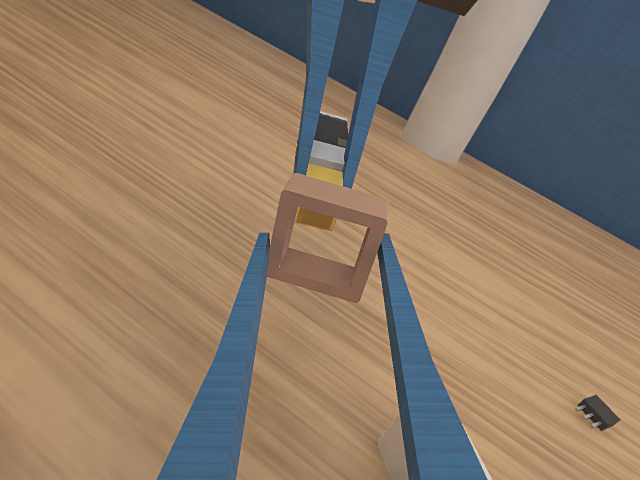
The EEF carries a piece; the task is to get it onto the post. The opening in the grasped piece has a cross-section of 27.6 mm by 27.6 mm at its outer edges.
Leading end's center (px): (329, 228)
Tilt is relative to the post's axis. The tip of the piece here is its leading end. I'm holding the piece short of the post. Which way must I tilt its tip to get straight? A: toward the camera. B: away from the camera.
A
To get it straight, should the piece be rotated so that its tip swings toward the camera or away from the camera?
Toward the camera
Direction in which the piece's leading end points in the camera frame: [0.17, -0.49, 0.85]
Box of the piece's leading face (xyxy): [274, 171, 390, 279]
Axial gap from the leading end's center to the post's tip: 6.7 mm
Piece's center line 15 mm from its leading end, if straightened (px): (329, 252)
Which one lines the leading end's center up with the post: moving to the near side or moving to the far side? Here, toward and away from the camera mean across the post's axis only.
Near side
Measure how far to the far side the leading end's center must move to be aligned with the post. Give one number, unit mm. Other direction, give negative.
-1.8
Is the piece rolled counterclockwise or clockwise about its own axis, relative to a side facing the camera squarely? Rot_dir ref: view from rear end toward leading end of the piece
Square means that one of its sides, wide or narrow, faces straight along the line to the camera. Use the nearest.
Counterclockwise
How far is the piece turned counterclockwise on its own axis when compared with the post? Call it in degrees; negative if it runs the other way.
3
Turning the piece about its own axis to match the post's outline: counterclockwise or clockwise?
Clockwise
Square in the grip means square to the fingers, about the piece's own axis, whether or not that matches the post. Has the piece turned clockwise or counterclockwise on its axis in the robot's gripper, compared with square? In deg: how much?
Clockwise, 13 degrees
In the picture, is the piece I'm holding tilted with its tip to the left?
No
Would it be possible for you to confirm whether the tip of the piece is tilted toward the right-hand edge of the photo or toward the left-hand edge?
It is tilted toward the right-hand edge.
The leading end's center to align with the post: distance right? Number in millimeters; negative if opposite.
-4.0
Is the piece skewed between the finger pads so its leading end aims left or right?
Right
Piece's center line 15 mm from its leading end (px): (322, 247)
